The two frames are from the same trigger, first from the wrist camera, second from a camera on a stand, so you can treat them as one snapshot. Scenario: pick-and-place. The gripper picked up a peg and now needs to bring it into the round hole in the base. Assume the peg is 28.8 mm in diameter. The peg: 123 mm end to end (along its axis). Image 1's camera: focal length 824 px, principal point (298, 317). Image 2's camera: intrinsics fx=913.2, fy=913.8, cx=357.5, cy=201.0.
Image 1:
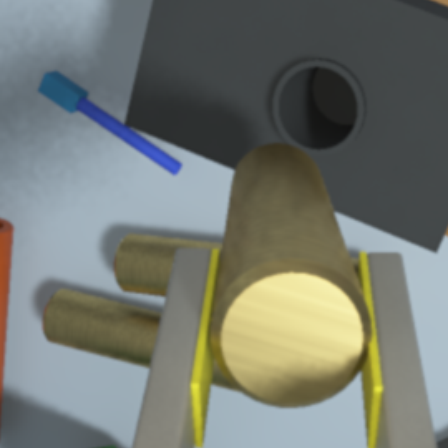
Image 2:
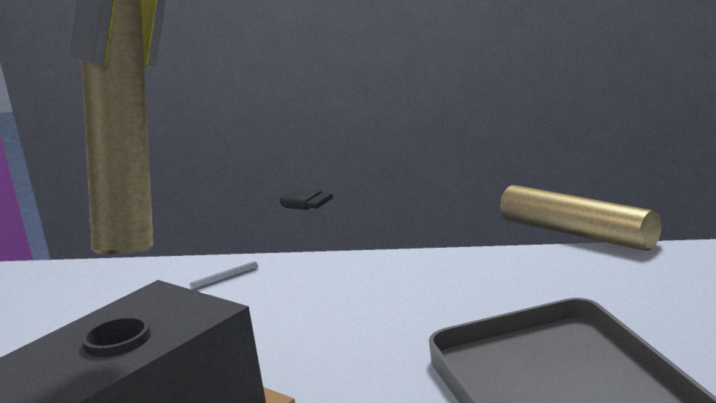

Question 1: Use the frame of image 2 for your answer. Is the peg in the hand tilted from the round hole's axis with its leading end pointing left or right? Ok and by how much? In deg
left, 10°
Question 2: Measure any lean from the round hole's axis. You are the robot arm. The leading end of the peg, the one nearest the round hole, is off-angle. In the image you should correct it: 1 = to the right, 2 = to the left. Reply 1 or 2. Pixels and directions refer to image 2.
1
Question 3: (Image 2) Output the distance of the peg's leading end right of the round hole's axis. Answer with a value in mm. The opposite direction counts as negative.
12.0
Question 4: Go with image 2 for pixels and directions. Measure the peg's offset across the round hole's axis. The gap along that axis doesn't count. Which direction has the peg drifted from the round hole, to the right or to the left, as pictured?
It has drifted to the right.
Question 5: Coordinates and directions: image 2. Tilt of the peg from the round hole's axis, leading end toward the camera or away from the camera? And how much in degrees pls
toward, 15°
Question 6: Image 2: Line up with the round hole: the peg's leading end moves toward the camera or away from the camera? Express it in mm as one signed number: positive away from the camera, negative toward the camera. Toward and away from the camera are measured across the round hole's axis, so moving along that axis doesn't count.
12.8
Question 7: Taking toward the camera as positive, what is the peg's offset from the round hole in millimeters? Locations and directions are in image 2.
12.8 mm
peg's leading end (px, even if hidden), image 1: (277, 187)
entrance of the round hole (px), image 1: (317, 109)
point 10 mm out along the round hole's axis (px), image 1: (310, 113)
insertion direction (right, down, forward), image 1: [0.25, -0.38, 0.89]
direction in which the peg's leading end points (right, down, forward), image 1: [-0.05, -0.36, 0.93]
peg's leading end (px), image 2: (122, 251)
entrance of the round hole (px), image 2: (115, 331)
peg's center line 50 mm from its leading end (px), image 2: (117, 146)
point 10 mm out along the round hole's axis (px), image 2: (111, 313)
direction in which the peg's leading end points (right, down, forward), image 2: [0.04, 1.00, 0.05]
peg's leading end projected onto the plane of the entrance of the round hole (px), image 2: (142, 335)
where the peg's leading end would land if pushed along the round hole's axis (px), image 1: (311, 157)
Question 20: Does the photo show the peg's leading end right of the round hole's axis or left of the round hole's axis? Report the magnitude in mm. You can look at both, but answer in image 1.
left, 2.0 mm
